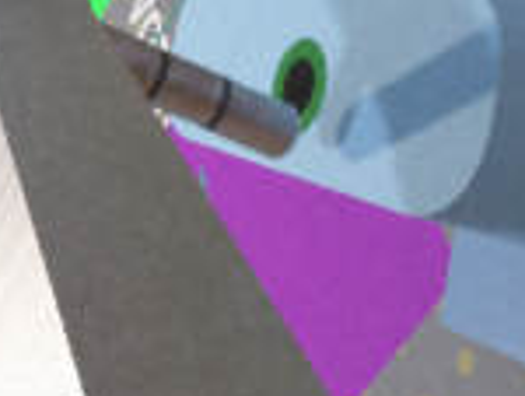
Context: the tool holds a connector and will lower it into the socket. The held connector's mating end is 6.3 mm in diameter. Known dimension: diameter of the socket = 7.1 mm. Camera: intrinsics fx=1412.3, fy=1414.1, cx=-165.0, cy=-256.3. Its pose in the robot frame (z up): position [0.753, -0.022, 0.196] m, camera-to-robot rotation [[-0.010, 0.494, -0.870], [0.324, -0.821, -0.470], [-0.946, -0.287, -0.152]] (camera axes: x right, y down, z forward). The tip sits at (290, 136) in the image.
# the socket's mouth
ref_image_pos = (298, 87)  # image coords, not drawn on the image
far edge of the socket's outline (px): (283, 83)
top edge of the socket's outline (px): (304, 57)
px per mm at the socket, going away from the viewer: 4.5
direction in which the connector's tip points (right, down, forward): [0.91, 0.41, 0.03]
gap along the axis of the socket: 4 mm
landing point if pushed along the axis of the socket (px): (322, 145)
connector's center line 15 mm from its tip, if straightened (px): (167, 102)
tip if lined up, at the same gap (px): (267, 78)

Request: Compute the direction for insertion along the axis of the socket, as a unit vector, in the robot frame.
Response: [0.00, 0.00, -1.00]

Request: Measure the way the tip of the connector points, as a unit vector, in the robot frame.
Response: [0.16, -0.06, -0.98]

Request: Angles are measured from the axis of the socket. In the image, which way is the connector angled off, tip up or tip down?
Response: Tip down

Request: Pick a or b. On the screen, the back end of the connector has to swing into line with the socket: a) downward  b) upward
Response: a

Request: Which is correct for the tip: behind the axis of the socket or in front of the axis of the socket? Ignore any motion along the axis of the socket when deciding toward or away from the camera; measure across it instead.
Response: in front

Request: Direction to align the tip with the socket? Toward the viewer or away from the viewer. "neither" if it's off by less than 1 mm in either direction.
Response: away

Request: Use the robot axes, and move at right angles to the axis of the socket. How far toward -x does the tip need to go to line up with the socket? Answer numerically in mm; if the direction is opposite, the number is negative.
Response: 9

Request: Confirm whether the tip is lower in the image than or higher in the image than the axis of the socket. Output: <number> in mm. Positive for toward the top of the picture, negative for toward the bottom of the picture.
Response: -6
